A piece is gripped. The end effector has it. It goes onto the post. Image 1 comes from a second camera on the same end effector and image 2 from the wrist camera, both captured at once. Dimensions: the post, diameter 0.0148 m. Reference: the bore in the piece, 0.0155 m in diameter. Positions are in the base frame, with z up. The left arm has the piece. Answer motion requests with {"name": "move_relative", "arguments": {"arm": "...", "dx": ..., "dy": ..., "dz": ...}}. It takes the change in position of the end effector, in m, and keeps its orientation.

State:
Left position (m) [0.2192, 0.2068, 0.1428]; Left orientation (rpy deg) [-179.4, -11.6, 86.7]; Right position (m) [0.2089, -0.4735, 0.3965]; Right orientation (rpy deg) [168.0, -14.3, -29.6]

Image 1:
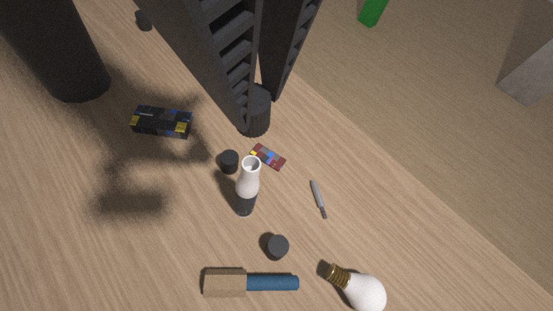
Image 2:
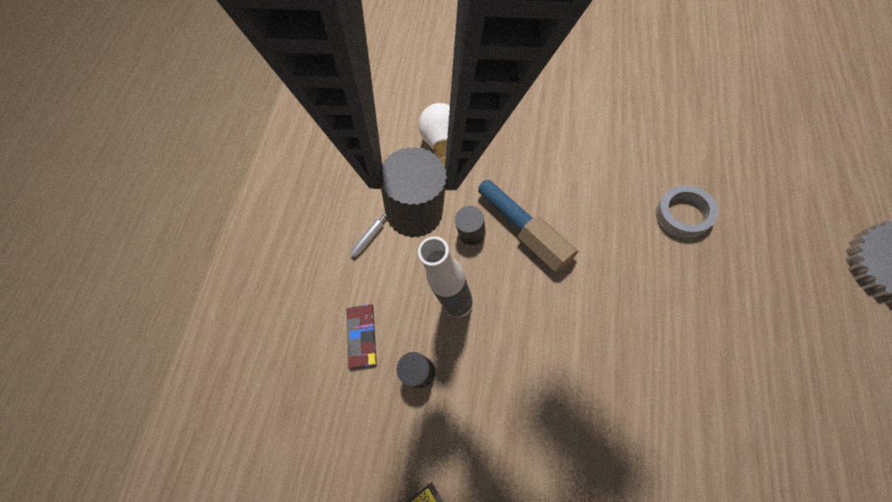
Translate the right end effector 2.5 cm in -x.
{"name": "move_relative", "arguments": {"arm": "right", "dx": -0.0250, "dy": 0.0000, "dz": 0.0000}}
